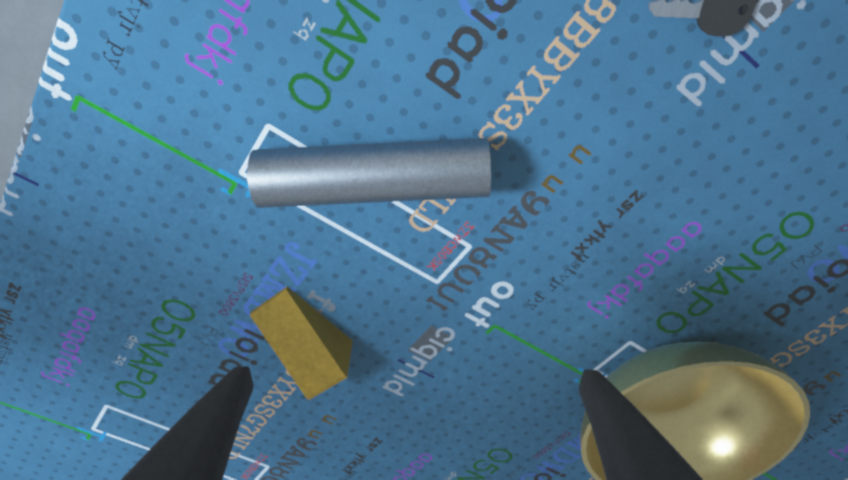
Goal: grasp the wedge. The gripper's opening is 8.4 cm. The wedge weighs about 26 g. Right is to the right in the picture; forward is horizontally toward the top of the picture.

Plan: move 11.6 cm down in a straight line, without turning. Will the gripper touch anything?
No.
